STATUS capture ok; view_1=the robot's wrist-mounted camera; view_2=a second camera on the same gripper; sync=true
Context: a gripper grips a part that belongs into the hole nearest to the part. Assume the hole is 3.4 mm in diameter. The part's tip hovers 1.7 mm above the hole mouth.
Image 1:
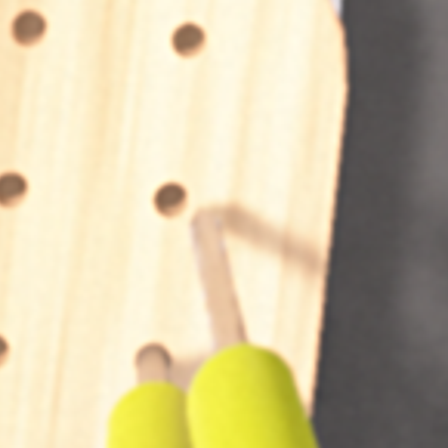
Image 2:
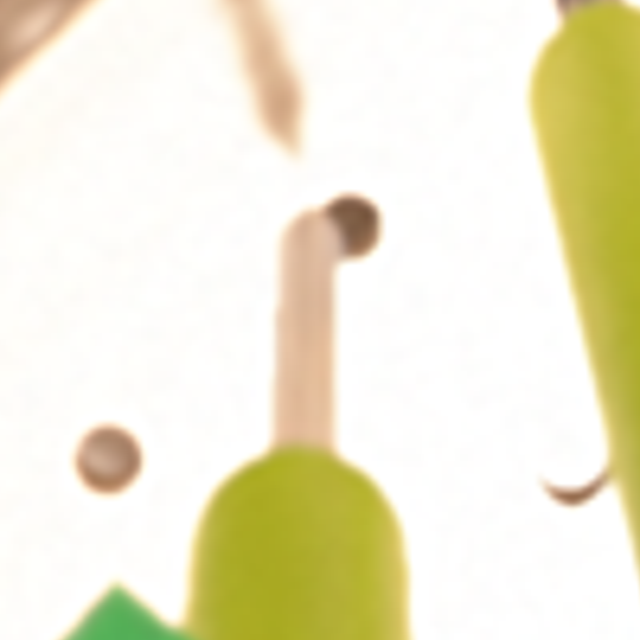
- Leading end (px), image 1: [199, 207]
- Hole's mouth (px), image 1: [170, 199]
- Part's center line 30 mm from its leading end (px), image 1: [240, 385]
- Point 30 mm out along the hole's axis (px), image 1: [179, 375]
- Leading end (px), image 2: [308, 205]
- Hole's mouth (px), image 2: [350, 227]
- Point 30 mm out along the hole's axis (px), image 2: [390, 598]
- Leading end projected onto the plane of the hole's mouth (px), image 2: [306, 189]
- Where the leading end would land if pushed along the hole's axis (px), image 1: [198, 198]
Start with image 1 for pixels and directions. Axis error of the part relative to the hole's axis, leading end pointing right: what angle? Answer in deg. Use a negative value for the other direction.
-4
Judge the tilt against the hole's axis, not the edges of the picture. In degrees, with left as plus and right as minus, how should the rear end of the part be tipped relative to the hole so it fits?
+4°
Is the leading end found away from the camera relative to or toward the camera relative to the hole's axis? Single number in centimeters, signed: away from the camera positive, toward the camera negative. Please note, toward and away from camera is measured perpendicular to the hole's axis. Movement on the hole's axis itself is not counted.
0.02
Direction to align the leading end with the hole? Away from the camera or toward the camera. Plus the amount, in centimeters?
Toward, 0.02 cm
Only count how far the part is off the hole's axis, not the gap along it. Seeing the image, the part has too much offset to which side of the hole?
The right
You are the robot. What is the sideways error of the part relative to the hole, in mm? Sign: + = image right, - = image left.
+2.5 mm
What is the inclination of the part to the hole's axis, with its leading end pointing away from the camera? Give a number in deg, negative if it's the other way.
0
